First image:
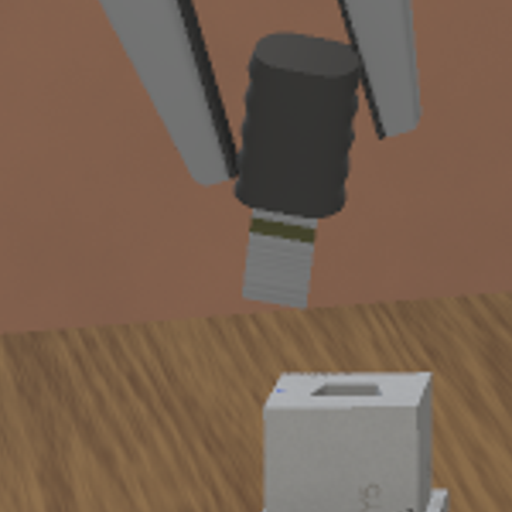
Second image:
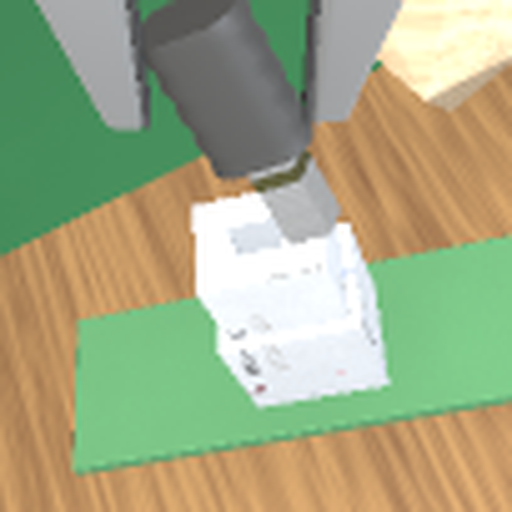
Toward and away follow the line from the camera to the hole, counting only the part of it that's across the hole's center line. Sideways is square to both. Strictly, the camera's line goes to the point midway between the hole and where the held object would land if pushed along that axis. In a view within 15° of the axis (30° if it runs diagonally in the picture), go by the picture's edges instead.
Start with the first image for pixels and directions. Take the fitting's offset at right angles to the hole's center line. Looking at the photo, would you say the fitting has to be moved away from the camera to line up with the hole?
No

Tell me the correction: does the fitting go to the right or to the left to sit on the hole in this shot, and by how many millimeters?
To the right, 9.8 millimeters

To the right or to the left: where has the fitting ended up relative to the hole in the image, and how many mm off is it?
To the left, 9.8 mm

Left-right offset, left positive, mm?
9.8 mm

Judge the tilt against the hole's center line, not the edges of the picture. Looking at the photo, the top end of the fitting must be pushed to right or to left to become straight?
left

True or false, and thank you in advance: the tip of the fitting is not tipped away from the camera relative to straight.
False

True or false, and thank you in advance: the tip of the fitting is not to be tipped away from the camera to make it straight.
True
